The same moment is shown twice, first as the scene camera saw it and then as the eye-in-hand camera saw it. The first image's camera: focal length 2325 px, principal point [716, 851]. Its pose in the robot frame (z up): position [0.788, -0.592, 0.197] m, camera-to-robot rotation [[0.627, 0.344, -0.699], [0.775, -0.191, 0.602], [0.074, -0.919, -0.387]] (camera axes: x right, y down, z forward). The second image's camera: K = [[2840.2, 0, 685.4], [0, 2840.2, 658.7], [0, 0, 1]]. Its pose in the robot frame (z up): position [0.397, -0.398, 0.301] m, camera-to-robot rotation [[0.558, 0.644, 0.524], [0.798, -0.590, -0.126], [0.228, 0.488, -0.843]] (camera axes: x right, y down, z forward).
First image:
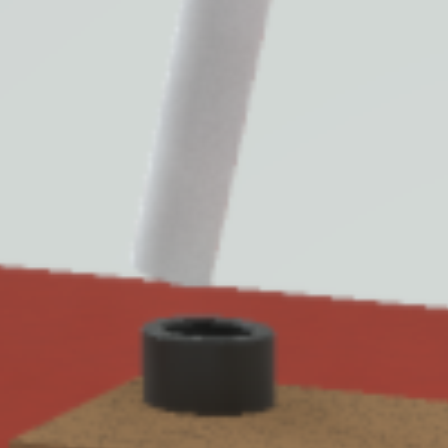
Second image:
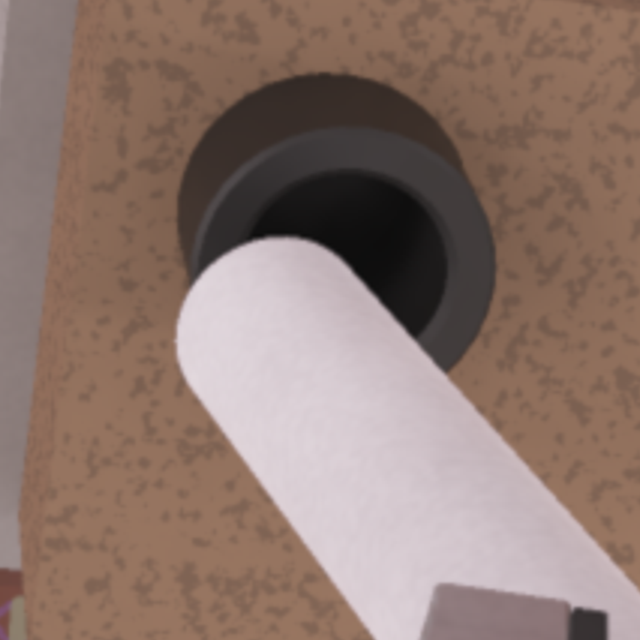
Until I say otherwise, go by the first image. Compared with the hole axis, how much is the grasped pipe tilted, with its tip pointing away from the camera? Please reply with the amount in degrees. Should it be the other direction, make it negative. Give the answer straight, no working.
4.2
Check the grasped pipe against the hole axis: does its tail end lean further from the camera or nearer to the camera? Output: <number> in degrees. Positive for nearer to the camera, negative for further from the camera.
4.2
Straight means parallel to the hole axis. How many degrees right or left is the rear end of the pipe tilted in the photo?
12.1° right.
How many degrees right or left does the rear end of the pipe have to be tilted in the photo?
12.1° left.
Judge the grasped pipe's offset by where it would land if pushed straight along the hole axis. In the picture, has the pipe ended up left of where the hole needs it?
Yes
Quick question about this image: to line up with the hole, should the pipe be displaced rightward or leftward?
It should be displaced rightward.
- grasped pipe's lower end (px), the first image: [170, 273]
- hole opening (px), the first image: [208, 328]
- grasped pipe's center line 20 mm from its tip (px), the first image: [197, 141]
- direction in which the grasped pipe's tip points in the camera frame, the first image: [-0.29, 0.87, 0.39]
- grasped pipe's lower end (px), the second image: [271, 330]
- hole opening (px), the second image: [346, 276]
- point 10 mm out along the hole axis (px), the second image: [366, 337]
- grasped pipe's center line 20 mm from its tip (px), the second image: [385, 469]
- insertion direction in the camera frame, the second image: [-0.23, -0.49, 0.84]
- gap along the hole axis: 7.9 mm
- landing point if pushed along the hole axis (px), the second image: [259, 282]
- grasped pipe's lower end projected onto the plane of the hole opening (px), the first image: [171, 325]
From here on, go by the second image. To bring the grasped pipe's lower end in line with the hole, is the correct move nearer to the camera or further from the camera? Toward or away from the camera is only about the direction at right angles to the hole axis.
further
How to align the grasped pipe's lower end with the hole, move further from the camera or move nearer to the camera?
further
